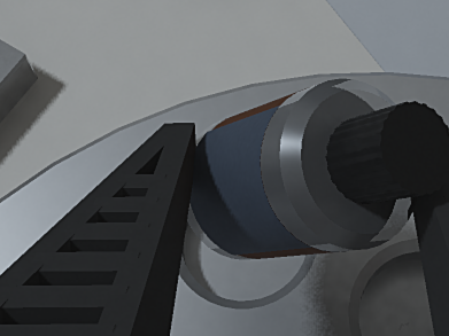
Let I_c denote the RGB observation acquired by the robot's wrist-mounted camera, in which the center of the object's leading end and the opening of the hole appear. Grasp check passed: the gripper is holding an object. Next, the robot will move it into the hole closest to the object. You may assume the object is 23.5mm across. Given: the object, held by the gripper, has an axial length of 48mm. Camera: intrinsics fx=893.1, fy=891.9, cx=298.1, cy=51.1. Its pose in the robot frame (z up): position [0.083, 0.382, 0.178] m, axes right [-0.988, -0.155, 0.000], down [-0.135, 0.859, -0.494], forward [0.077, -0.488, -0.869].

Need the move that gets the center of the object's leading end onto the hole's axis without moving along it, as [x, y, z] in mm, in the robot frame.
[0.6, -0.8, 0.0]
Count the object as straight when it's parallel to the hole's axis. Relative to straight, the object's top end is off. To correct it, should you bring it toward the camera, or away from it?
away
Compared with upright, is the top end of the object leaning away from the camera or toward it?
toward
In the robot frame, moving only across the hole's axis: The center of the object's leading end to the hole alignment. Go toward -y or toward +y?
-y
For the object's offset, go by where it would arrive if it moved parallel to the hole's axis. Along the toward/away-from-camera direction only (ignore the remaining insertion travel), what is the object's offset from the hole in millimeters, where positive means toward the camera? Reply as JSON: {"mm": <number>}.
{"mm": 1.0}
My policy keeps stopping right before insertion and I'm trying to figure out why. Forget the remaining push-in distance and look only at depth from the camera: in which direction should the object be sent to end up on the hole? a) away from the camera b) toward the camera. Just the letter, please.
a
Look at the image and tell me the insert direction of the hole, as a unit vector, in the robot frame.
[0.00, 0.00, -1.00]
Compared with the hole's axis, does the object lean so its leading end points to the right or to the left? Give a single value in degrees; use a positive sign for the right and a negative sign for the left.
-28
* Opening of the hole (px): (244, 233)
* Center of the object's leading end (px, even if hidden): (238, 188)
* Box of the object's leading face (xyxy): [185, 131, 287, 247]
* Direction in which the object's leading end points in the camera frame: [-0.52, 0.23, 0.82]
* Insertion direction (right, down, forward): [0.00, 0.49, 0.87]
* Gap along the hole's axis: 26.5 mm
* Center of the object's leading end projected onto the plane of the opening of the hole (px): (246, 237)
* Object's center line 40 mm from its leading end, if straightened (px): (220, 77)
